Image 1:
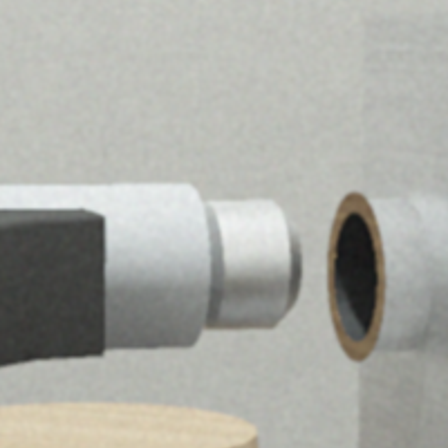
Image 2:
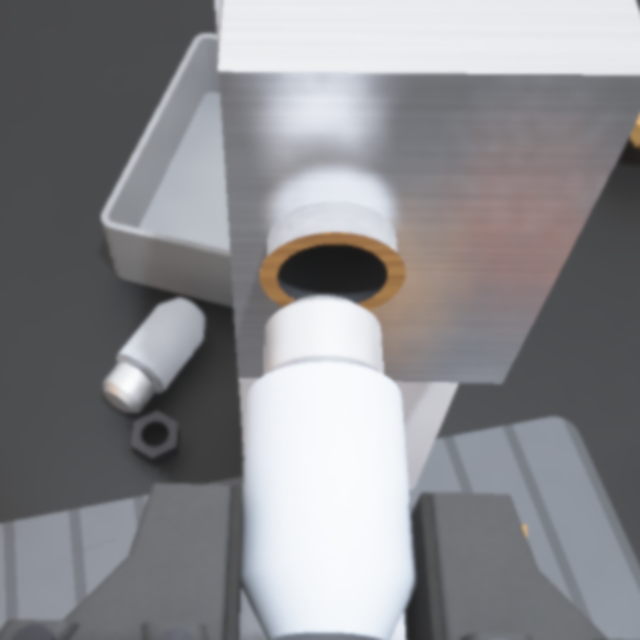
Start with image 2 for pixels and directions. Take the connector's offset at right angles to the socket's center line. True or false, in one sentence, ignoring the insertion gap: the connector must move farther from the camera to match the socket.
True, it must move farther from the camera.

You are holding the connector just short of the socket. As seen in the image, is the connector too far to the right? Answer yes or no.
No

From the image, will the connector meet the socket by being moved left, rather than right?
No
